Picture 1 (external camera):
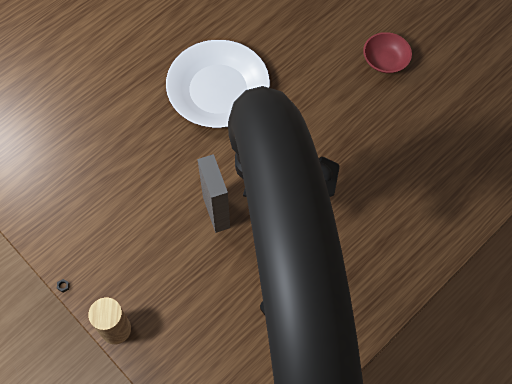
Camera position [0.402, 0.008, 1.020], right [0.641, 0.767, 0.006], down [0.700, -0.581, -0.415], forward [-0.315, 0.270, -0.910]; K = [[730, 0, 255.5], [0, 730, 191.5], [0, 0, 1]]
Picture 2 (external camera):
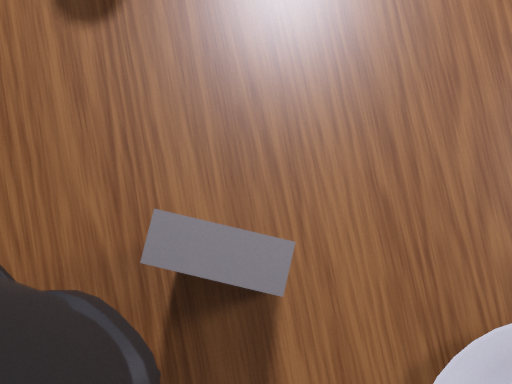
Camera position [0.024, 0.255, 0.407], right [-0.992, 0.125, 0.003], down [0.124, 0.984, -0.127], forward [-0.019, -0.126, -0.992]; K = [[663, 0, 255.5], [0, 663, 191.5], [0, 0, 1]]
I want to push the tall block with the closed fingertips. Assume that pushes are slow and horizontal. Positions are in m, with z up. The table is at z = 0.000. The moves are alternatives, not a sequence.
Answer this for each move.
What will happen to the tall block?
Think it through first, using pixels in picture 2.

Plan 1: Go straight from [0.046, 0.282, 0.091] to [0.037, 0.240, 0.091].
Center of mass: [224, 256]
Path: [214, 341] to [222, 248]
The push is 0.091 m up, and the edge of the base is 0.012 m past the center of mass.
Tipping takes table friction over about 0.1, and most tables have more.
Answer: It starts to tip over.

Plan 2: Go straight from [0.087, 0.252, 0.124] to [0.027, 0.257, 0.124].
Center of mass: [224, 256]
Path: [104, 288] to [248, 282]
The push is 0.124 m up, and the edge of the base is 0.014 m past the center of mass.
Tipping takes table friction over about 0.1, and most tables have more.
Answer: It starts to tip over.
